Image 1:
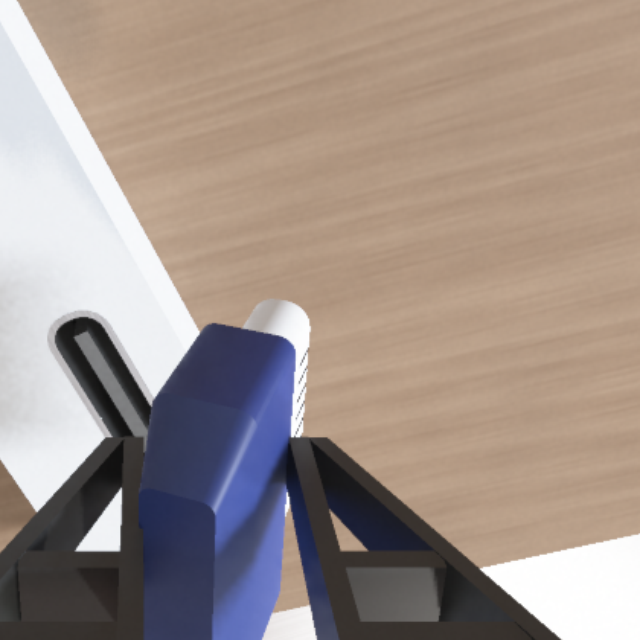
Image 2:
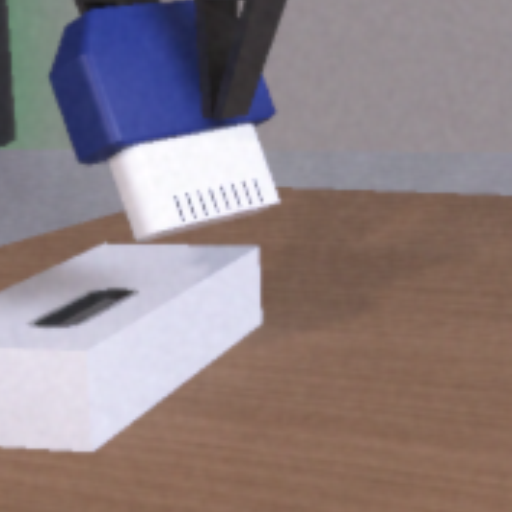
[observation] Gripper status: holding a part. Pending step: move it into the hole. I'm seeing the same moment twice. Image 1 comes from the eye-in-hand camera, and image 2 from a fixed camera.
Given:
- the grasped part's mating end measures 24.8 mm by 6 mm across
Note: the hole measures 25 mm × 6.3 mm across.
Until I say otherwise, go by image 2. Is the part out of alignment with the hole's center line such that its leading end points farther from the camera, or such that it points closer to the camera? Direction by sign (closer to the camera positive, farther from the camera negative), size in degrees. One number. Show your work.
If it were straight, the part would be seen about 81° from end-on
It's seen about 96° from end-on
Its rear end leans 96 - 81 = 15° farther from the camera, so its leading end points closer to the camera
So: 15
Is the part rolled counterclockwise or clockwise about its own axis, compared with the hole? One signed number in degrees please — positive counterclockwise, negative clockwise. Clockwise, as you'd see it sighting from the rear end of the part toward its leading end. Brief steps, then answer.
Across its leading end, its midline runs from [143, 238] to [272, 206]
Matched to the hole, that would run from [176, 223] to [240, 220]
So it's rolled about 27° clockwise
So: -27
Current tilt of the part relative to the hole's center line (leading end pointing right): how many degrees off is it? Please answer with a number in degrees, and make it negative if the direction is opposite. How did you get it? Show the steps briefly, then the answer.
Leading end at [210, 222]
20 mm back along its center line: [161, 81]
If it were straight, that would be at [204, 70]
The difference has a component of 42.6 px left
At about 7.58 px/mm, that's 42.6 / 7.58 = 5.6 mm
Its rear end leans asin(5.6 / 20) = 16° that way, so its leading end points right
So: 16
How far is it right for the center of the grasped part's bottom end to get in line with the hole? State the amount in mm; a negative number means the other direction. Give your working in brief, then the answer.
Leading end at [210, 222], hole at [85, 307]
Gap along the axis ≈ 12.4 mm
Pushed straight in, it lands at [214, 312]
Its miss has a component of 128.2 px right
Scale that way ≈ 7.31 px/mm
Offset = 128.2 / 7.31 = 17.5 mm
So: -17.5
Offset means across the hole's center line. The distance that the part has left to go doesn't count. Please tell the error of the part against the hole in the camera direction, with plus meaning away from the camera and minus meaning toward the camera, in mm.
-7.2 mm
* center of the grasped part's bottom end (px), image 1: [276, 400]
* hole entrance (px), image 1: [118, 401]
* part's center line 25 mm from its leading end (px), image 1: [196, 560]
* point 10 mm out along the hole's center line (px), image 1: [116, 450]
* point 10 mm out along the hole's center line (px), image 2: [81, 236]
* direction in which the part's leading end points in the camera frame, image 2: [0.33, 0.94, -0.03]
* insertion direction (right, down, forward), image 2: [0.04, 0.97, 0.23]
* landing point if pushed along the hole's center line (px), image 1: [263, 342]
